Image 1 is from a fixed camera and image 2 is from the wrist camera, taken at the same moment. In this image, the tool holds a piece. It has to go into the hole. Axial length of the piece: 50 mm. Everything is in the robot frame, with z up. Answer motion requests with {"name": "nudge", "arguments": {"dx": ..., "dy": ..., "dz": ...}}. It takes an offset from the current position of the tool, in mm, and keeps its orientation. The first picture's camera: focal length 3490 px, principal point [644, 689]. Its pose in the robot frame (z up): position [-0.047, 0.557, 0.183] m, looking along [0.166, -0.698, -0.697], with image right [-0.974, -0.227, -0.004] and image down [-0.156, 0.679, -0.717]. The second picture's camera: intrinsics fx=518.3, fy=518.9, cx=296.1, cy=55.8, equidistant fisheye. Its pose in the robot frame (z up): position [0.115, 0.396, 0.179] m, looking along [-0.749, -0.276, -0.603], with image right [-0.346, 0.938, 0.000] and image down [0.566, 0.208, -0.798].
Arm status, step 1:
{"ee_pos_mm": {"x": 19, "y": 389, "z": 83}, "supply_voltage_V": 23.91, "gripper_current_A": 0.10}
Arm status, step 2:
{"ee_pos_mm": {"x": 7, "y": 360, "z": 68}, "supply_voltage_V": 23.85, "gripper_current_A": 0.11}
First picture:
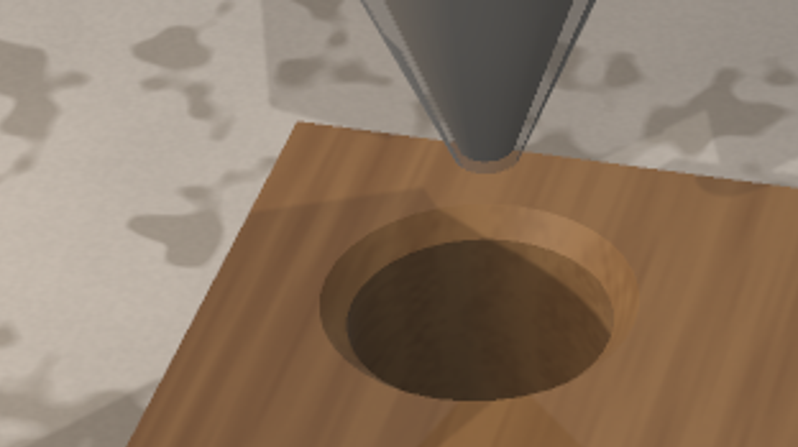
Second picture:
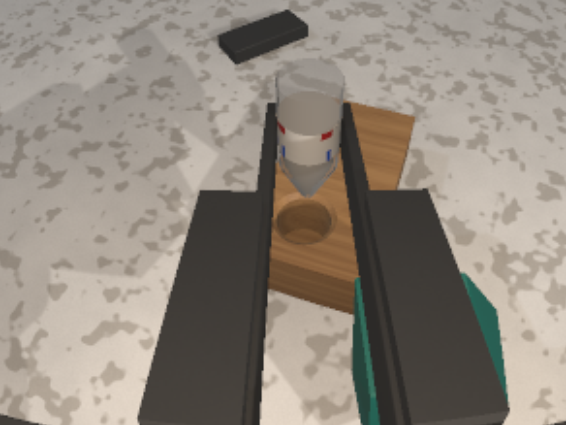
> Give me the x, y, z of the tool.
{"x": 7, "y": 360, "z": 68}
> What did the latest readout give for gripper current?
0.11 A
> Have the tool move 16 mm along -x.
{"name": "nudge", "arguments": {"dx": -16, "dy": 0, "dz": 0}}
